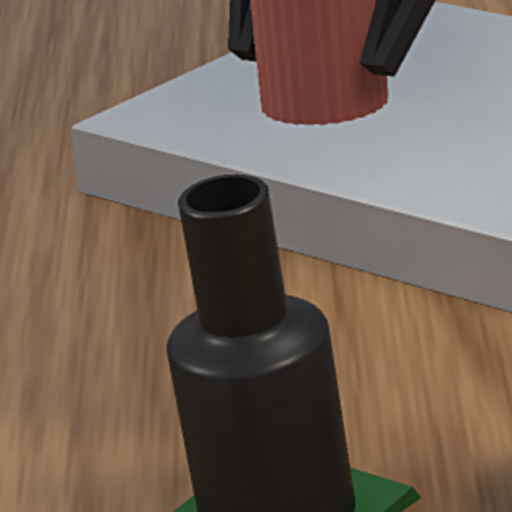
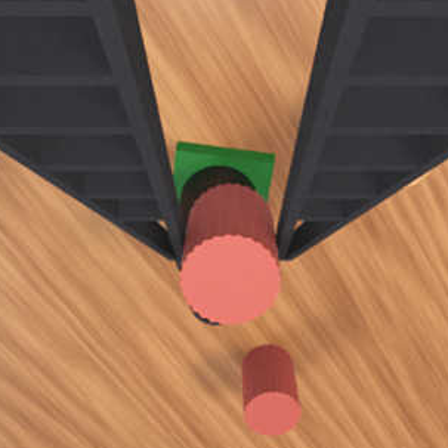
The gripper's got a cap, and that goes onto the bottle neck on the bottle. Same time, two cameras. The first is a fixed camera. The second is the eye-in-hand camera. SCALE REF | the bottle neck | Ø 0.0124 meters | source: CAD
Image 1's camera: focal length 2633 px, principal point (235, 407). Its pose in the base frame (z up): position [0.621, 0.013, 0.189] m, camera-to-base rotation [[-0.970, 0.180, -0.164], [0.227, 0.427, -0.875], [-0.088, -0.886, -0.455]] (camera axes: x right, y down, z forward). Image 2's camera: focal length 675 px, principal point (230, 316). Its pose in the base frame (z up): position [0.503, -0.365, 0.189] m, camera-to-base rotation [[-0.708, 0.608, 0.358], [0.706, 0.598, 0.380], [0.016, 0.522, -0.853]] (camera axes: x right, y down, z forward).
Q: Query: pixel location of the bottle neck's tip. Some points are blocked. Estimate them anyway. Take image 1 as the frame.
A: (222, 194)
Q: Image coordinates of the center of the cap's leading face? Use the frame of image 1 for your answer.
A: (324, 103)
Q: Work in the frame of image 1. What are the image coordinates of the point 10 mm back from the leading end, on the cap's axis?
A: (319, 34)
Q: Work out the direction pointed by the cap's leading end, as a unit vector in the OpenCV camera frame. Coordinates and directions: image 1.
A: [0.09, 0.90, 0.43]
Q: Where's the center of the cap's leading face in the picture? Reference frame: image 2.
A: (230, 224)
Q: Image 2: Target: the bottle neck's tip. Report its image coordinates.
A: (216, 305)
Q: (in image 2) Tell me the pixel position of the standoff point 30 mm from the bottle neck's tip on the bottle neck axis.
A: (214, 394)
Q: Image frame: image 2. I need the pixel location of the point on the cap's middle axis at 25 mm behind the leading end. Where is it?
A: (230, 279)
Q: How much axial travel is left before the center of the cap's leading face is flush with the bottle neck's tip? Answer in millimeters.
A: 3 mm
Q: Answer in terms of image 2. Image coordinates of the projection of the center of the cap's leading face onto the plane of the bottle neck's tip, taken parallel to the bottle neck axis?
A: (230, 217)
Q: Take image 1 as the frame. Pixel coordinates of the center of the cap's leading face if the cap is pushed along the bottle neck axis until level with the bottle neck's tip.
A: (327, 122)
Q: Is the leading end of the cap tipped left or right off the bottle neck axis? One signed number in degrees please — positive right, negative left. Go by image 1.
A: -3
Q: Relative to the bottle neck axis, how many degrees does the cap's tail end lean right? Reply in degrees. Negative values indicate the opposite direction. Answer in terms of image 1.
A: 3
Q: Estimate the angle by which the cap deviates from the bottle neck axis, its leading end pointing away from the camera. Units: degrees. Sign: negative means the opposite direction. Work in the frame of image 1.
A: -6
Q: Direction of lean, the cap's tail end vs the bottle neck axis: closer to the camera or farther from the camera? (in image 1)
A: Farther
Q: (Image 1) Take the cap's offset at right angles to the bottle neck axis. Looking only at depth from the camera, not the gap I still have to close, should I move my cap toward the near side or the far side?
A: Toward the near side.
